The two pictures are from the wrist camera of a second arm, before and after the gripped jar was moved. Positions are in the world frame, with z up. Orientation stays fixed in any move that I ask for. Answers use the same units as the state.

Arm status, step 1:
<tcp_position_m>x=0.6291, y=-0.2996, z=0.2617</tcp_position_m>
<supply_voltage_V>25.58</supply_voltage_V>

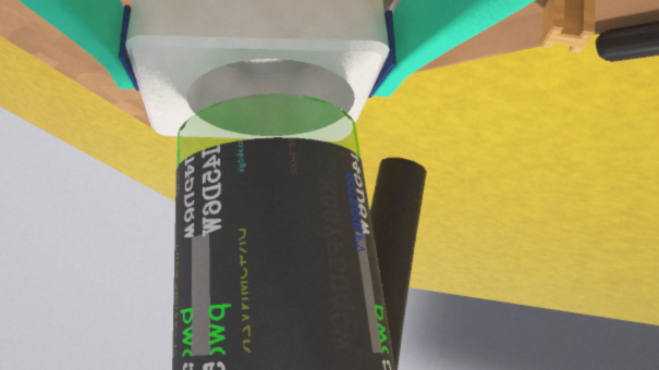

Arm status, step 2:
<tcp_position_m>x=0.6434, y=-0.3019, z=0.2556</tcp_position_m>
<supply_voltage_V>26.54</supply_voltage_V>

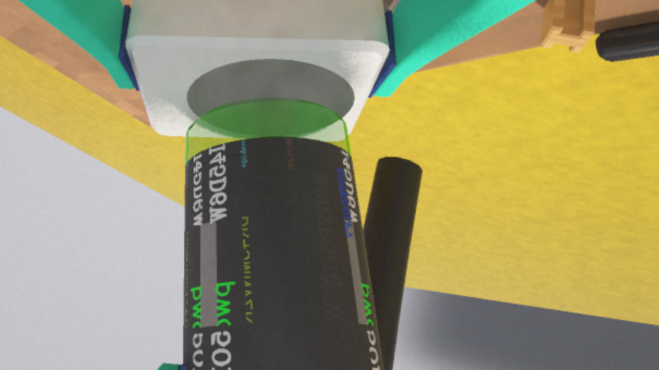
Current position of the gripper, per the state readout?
x=0.6434, y=-0.3019, z=0.2556
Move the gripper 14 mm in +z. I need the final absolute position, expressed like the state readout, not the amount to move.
x=0.6434, y=-0.3019, z=0.2696
